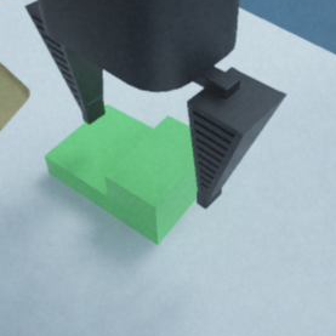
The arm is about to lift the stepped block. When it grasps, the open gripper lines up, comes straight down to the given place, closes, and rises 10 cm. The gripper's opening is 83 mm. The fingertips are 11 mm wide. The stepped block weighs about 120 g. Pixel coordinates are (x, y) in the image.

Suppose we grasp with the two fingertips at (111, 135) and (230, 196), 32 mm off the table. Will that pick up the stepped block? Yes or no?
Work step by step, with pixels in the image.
Way in: clear.
The fingers overlap it by 4 mm from their tips.
Width at the pads: 35 mm
Once gripped, the pads press on it head-on.
Weight: about 120 g
Center of mass: (139, 166), 19 mm horizontally from the middle of where it's gripped
The pads can hold that.
Answer: Yes
